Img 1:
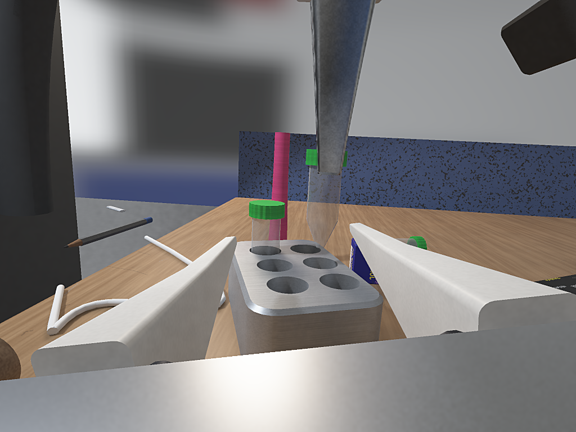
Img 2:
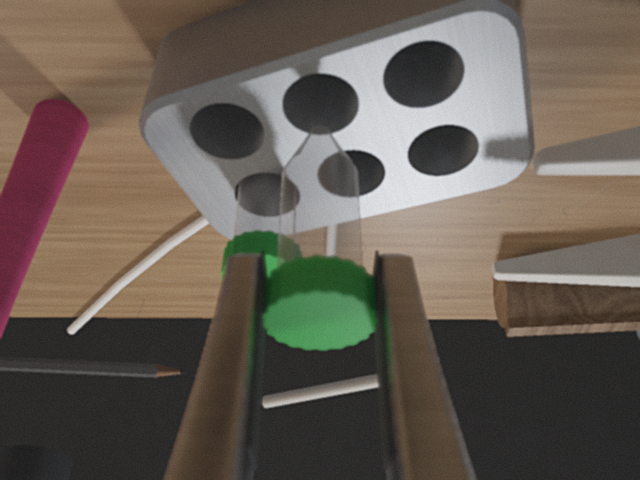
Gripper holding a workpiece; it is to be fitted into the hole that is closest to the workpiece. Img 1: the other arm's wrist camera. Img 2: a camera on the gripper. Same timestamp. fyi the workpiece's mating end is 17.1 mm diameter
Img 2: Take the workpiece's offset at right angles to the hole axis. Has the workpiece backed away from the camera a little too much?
Yes

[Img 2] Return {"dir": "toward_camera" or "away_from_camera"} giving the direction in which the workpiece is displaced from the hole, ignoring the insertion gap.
{"dir": "away_from_camera"}
